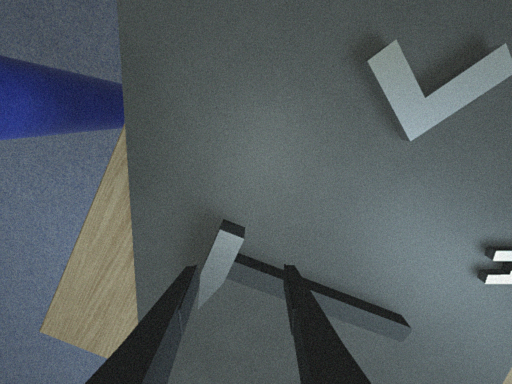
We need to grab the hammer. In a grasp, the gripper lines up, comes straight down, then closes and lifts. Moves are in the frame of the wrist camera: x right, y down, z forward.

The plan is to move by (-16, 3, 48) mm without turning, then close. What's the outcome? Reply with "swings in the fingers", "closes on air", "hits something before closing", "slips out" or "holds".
closes on air

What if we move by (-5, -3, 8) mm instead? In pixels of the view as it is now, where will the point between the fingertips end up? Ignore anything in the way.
(235, 265)

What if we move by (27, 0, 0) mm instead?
(282, 274)
